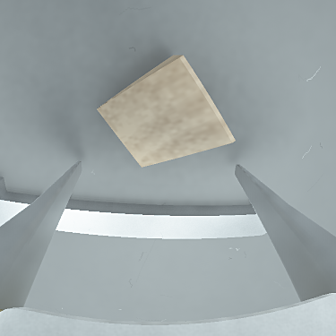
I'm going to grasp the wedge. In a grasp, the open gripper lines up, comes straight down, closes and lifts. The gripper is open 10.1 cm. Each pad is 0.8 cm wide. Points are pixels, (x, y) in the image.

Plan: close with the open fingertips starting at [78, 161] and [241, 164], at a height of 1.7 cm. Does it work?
No
